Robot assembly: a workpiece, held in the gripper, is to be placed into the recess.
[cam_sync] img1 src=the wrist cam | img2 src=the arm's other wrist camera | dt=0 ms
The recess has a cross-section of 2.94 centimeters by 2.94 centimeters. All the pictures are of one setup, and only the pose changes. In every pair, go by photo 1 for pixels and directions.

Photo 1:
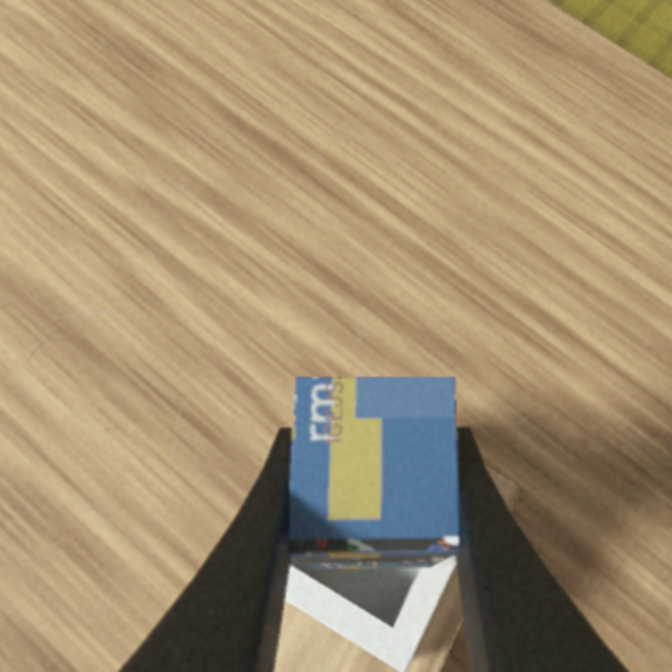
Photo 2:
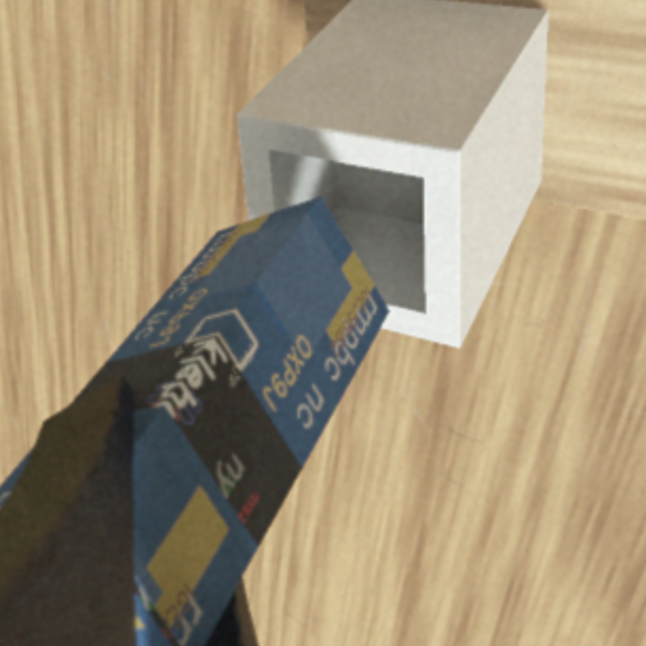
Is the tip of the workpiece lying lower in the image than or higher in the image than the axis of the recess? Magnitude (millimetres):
3 mm higher

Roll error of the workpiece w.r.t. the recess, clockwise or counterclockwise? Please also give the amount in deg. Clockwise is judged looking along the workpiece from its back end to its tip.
29.0° counterclockwise

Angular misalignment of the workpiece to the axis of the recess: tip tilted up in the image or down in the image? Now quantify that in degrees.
1.4° up

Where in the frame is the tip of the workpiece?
(374, 506)

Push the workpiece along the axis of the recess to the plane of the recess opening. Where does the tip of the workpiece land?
(374, 513)

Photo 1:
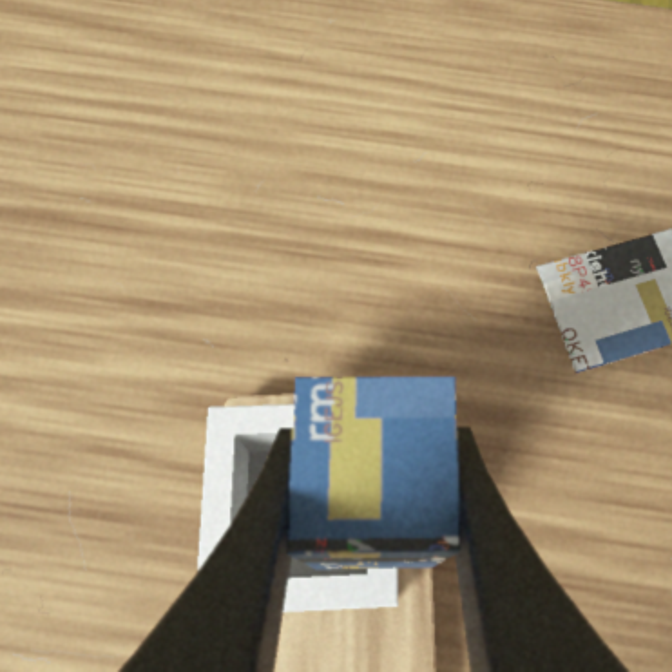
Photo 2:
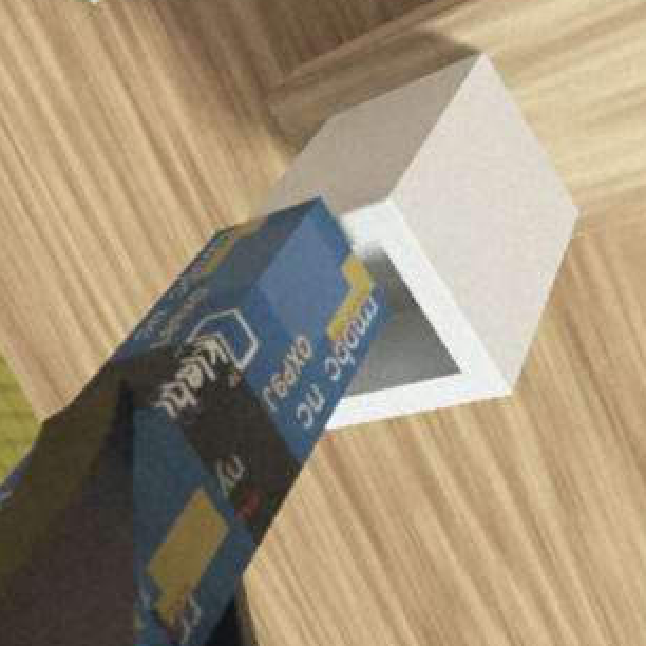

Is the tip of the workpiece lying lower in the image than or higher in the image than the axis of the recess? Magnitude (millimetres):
1 mm lower

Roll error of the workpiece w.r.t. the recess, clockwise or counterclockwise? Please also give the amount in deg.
1.6° clockwise

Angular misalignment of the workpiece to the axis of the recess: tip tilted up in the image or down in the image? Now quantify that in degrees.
0.0°

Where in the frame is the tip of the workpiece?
(374, 506)

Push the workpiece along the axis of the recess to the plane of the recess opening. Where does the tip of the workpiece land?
(374, 509)

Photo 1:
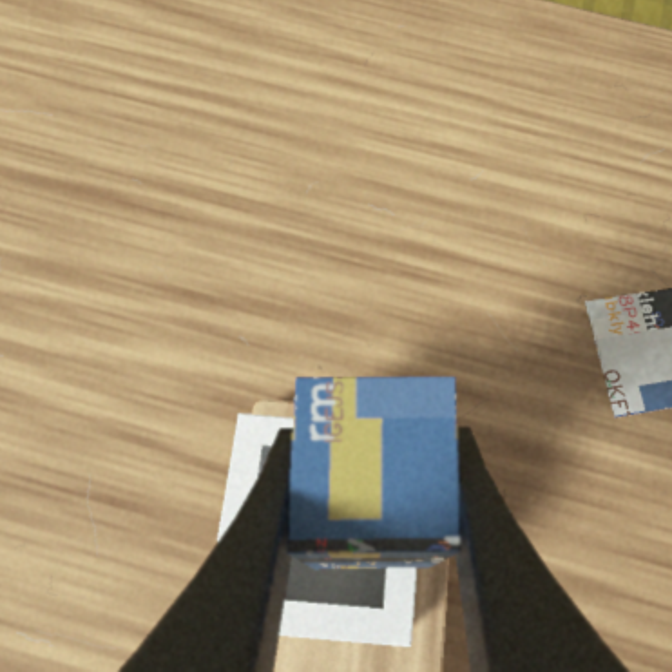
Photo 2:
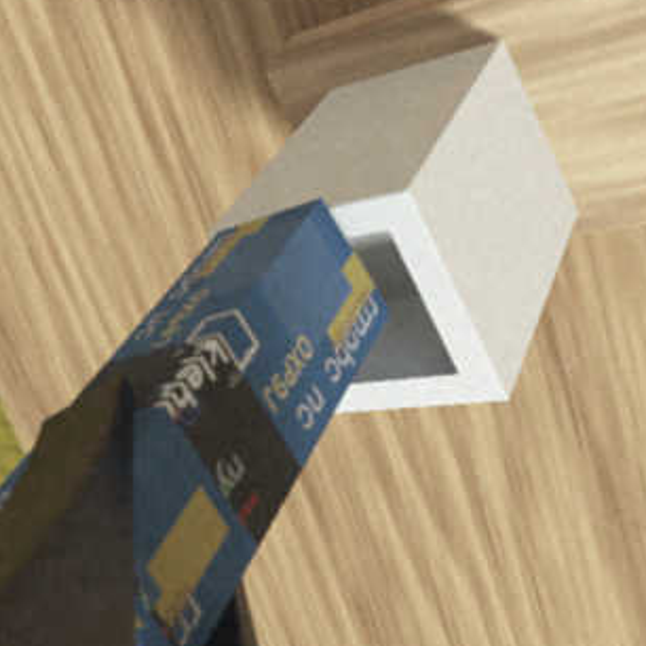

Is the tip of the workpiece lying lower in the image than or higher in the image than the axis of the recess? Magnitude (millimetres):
3 mm higher

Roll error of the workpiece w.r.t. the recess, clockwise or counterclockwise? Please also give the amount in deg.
5.3° counterclockwise

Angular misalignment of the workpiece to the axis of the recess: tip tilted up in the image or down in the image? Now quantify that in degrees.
0.0°

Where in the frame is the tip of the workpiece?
(373, 506)

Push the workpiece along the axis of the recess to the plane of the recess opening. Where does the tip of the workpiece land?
(373, 506)
